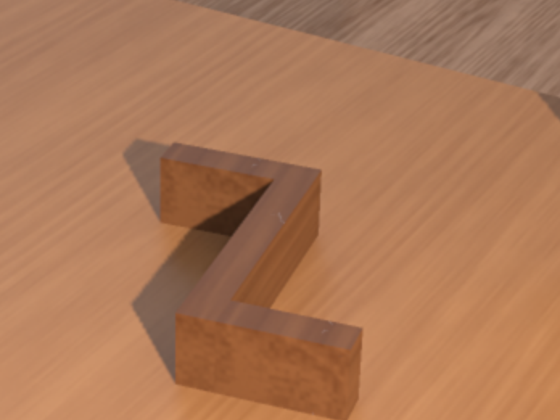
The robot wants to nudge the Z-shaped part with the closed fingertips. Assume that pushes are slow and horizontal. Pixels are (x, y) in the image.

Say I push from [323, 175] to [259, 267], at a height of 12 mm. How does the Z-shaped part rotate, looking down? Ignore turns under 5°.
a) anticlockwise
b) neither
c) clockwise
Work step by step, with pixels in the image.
In the image, it goes mostly down.
The center of mass is at [252, 270]. Projected to the push's height, it's at [252, 276].
The push's line passes through the center of mass.
Pushing down, through the center of mass, slides it with almost no turn.
Answer: b
